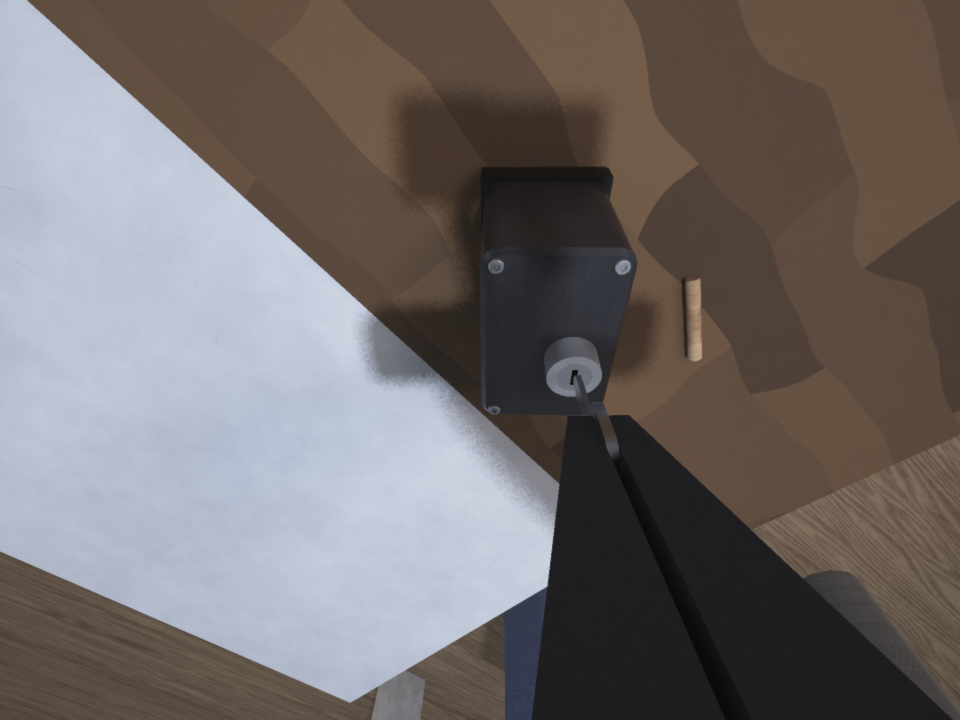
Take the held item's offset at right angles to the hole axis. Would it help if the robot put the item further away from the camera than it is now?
Yes

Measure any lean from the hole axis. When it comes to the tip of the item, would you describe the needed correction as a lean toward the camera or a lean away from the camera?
Toward

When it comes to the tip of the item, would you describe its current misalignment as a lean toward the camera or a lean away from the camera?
Away

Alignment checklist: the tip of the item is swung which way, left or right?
left

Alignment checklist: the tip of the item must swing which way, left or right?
right

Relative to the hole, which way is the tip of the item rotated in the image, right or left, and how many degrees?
Left, 4 degrees
